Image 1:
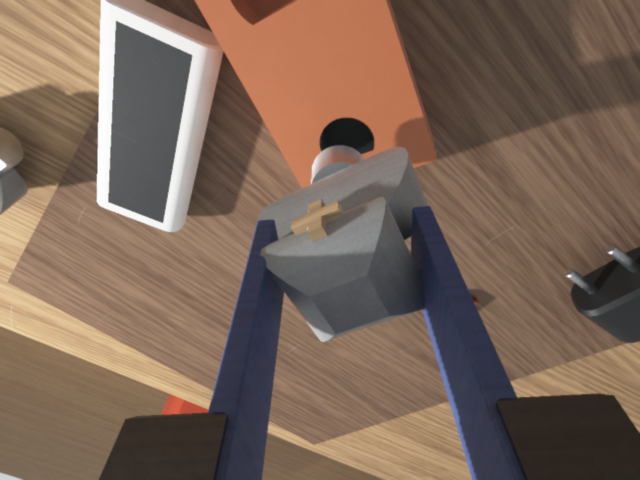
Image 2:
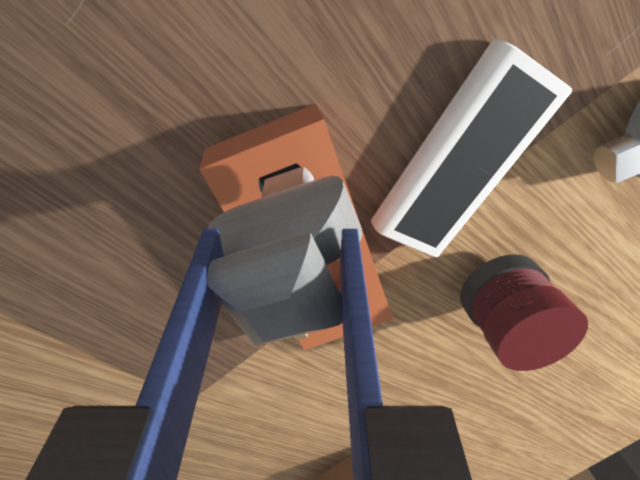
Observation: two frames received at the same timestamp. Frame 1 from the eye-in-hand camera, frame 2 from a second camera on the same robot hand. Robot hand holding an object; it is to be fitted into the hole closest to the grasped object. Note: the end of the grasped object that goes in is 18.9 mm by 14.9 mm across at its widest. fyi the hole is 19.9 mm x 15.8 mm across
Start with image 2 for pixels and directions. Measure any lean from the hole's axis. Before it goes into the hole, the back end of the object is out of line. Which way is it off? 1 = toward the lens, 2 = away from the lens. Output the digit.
2

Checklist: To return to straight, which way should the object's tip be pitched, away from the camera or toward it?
The tip should be pitched 4° away from the camera.

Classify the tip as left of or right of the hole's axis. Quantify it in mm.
2.5 mm right

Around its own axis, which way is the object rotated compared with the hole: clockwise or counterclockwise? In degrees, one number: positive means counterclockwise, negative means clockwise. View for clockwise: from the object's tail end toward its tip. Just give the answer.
2

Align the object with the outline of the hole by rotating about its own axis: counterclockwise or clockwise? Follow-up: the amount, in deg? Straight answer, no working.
2 deg clockwise

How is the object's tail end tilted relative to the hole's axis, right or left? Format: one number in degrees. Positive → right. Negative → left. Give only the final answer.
-8

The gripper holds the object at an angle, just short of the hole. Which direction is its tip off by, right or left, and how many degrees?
Right, 8 degrees

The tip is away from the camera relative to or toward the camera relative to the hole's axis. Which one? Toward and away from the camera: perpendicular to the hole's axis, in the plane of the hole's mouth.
Toward

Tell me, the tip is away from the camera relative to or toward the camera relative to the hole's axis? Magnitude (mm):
4.2 mm toward
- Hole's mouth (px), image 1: (346, 143)
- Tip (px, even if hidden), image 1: (339, 170)
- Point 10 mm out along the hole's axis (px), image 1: (344, 157)
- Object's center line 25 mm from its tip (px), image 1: (342, 206)
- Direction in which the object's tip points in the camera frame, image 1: [0.01, -0.57, 0.82]
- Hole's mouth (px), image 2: (283, 182)
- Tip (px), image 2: (289, 184)
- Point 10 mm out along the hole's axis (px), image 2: (284, 193)
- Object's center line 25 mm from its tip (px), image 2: (285, 223)
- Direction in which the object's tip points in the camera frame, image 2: [0.00, -0.61, 0.79]
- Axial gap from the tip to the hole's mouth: 11.1 mm
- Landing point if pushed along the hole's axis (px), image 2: (287, 172)
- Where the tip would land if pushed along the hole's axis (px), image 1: (341, 155)
